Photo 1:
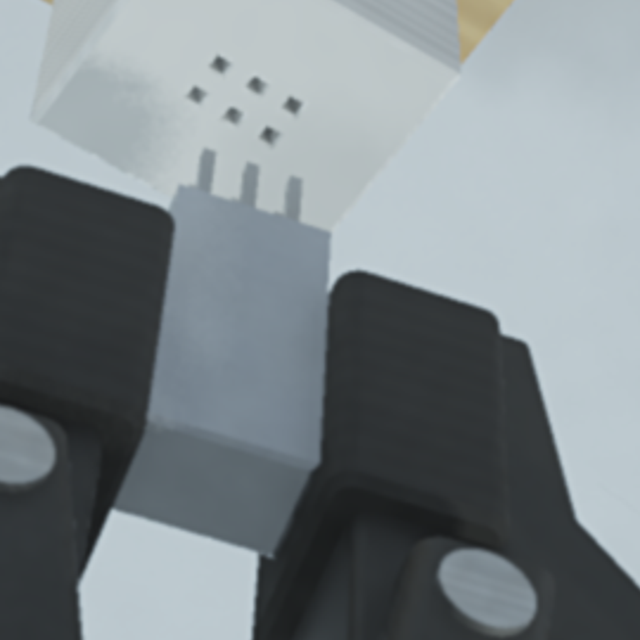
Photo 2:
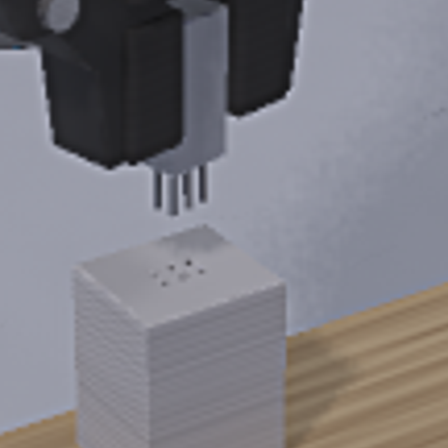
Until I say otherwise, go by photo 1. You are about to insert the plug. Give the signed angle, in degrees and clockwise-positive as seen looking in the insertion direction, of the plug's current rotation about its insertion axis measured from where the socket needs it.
-14°
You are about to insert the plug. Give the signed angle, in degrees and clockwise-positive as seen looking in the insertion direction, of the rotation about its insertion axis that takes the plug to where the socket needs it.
+14°
